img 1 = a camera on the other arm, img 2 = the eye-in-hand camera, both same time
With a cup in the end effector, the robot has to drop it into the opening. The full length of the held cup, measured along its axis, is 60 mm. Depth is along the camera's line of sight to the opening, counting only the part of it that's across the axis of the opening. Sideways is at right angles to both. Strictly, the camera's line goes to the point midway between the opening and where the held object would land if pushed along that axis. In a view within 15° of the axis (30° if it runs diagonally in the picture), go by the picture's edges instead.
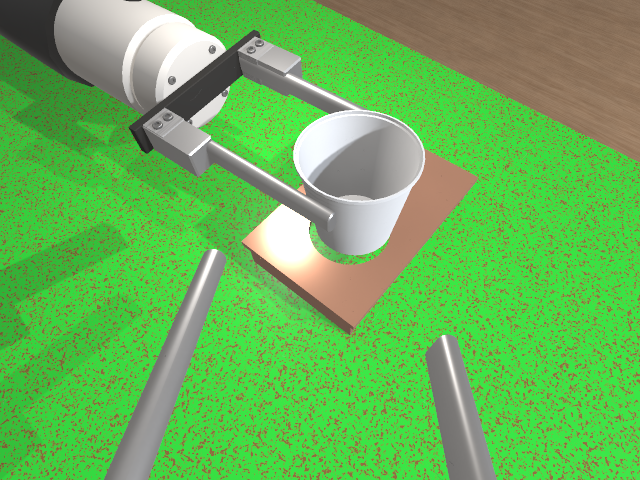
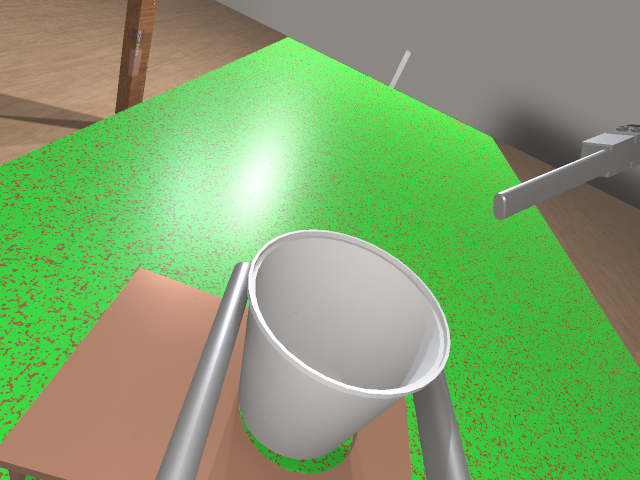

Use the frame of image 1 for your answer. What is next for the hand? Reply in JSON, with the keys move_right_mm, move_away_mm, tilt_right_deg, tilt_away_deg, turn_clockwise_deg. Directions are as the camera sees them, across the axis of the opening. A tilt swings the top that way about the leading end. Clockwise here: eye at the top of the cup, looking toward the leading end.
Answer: {"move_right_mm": -2.5, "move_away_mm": -2.0, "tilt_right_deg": -1, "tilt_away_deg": -3, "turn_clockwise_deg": 0}
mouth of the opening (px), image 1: (349, 228)
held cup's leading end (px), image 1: (353, 223)
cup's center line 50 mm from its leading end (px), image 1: (357, 166)
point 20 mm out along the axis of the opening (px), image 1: (350, 210)
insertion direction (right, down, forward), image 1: [0.04, 0.53, 0.85]
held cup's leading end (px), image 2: (297, 398)
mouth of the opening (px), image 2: (301, 406)
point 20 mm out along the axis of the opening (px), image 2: (319, 379)
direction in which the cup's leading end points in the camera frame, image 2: [-0.33, 0.75, 0.57]
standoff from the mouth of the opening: 3.3 mm
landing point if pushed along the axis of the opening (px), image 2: (294, 402)
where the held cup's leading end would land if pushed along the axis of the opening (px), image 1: (353, 226)
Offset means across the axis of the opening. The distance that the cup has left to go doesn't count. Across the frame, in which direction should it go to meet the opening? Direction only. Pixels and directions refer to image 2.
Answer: right
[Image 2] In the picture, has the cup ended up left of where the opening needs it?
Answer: Yes
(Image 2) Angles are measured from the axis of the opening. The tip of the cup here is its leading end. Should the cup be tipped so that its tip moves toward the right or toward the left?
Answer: Its tip should move toward the left.
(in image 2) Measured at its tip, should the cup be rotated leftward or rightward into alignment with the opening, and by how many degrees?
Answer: Leftward, 2°
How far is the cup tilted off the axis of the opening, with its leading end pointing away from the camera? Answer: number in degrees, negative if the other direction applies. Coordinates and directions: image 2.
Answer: 2
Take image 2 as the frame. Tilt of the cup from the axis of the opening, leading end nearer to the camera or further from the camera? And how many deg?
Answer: further, 2°
